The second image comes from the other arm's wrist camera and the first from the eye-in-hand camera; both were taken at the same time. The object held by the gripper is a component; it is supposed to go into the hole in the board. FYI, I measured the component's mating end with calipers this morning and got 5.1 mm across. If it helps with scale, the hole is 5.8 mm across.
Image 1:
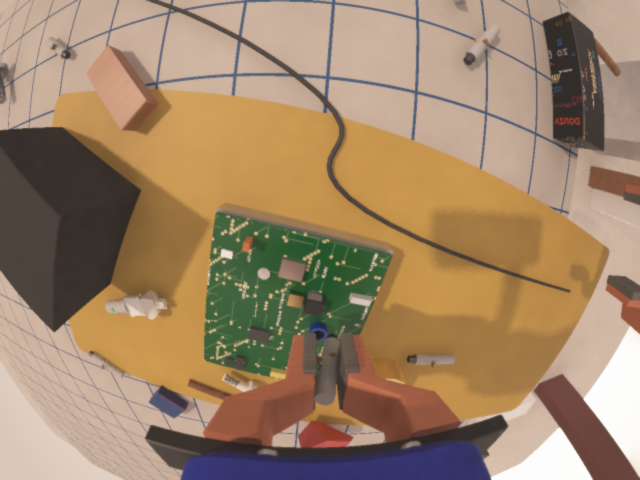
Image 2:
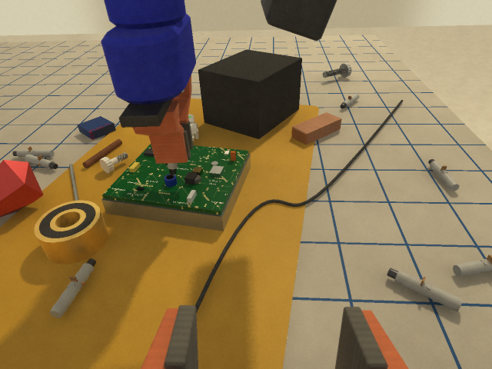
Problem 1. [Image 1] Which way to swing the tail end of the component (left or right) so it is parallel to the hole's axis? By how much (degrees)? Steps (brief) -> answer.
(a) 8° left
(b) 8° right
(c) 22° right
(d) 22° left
Tip at (332, 337)
30 mm back along its center line: (326, 382)
If it were straight, that would be at (338, 387)
The difference has a component of 11.3 px left
At about 2.72 px/mm, that's 11.3 / 2.72 = 4.2 mm
Its tail end leans asin(4.2 / 30) = 8° that way, so its tip points right
Answer: b

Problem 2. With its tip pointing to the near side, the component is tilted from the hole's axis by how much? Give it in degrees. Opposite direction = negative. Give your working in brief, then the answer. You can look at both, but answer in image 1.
If it were straight, the component would be seen about 40° from end-on
It's seen about 35° from end-on
Its tail end leans 40 - 35 = 5° to the near side, so its tip points to the far side
Answer: -5

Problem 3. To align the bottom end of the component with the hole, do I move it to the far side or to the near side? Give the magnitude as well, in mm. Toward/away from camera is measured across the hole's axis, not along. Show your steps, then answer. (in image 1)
Image 1: tip at (332, 337), hole at (318, 335)
Image 2: tip at (173, 173), hole at (169, 177)
Let g be the gap along the axis, d the offset away from image 1's camera, and s the offset to the right in image 1
s ≈ 6.5 mm
In image 1 it looks 1.5 mm out along the axis: 0.64 g + 0.77 d - 0.03 s = 1.5
In image 2 it looks 2.7 mm across the axis (right is positive): -0.98 d - 0.18 s = 2.7
Solving: g = 7.4 mm, d = -3.9 mm
Answer: 3.9 mm to the far side
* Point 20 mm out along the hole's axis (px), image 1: (319, 364)
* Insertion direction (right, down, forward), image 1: [-0.01, -0.33, 0.94]
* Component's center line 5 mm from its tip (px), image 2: (172, 167)
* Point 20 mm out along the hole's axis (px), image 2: (165, 154)
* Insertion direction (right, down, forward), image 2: [0.03, 0.81, 0.59]
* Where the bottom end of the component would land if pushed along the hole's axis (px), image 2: (174, 181)
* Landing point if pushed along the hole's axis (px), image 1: (331, 328)
